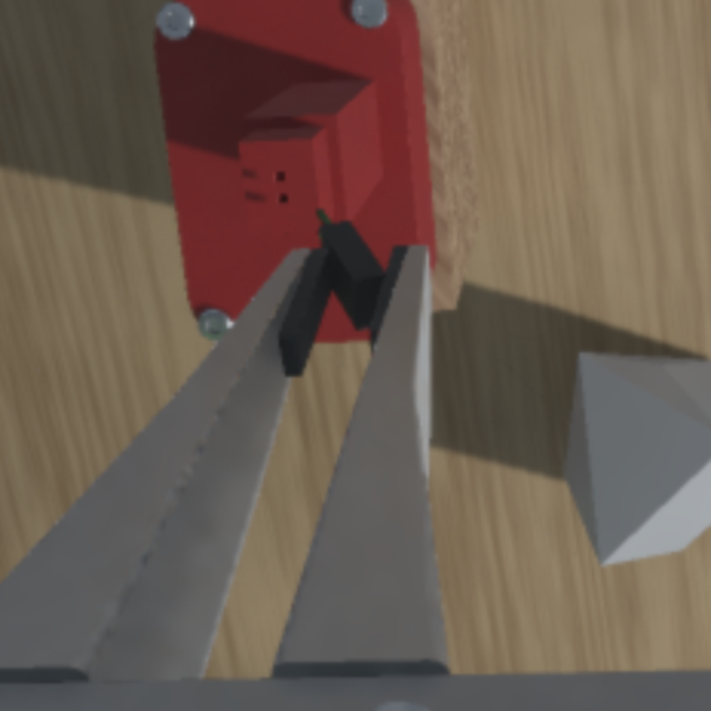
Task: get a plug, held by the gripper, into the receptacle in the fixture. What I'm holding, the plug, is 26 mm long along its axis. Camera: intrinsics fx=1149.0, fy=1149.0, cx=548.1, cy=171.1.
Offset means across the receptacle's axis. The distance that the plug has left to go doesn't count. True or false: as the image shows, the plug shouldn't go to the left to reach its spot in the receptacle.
False
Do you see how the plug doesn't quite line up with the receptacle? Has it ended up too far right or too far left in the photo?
It's ended up too far right.
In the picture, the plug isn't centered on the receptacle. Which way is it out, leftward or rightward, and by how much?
Rightward, 7.9 mm
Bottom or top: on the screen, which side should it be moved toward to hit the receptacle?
top
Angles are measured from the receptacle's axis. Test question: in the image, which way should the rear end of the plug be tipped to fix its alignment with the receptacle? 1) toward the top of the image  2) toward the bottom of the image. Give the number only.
1
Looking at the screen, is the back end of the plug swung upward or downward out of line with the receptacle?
downward
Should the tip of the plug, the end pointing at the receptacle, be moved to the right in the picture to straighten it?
Yes
